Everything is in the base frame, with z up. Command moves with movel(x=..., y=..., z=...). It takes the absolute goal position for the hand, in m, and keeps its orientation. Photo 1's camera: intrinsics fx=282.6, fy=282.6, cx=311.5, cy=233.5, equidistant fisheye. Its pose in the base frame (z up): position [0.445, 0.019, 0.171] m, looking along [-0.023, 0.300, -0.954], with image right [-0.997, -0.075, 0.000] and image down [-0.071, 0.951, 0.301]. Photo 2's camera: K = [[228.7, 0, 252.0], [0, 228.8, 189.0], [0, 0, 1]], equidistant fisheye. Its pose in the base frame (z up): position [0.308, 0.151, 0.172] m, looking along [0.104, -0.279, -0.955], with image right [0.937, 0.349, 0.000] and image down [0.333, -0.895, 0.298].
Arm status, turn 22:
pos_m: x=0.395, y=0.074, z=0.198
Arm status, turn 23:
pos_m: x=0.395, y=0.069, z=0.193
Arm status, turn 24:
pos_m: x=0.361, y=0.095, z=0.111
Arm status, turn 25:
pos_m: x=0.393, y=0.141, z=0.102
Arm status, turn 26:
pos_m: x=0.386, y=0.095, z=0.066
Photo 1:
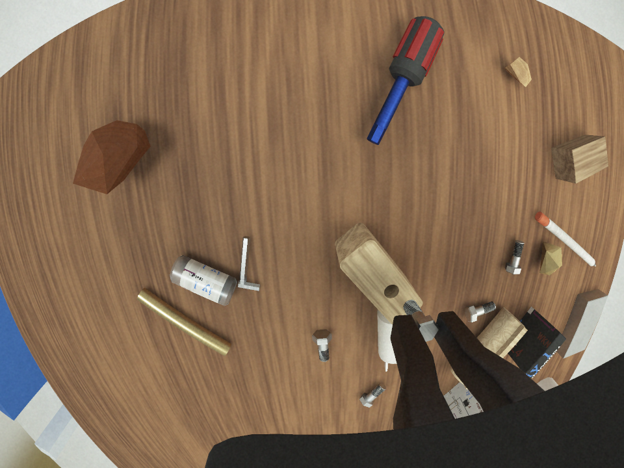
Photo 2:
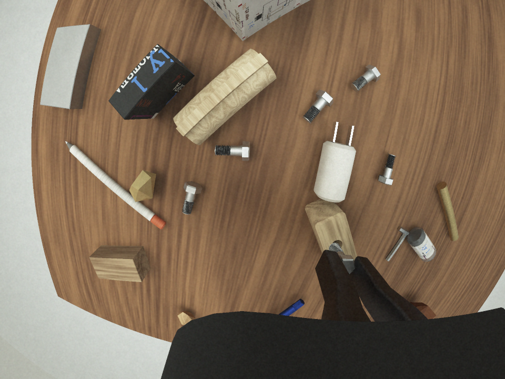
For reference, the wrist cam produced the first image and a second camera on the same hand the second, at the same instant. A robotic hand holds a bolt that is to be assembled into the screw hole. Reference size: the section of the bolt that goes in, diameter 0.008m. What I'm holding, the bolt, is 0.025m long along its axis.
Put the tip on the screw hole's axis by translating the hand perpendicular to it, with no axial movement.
movel(x=0.394, y=0.092, z=0.066)
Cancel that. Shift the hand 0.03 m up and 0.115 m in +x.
movel(x=0.501, y=0.095, z=0.096)
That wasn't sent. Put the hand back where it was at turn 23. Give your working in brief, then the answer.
Now at x=0.386, y=0.095, z=0.066
Move by x=0.009, y=-0.026, z=0.127
x: 0.386 + 0.009 = 0.395
y: 0.095 - 0.026 = 0.069
z: 0.066 + 0.127 = 0.193
=> movel(x=0.395, y=0.069, z=0.193)
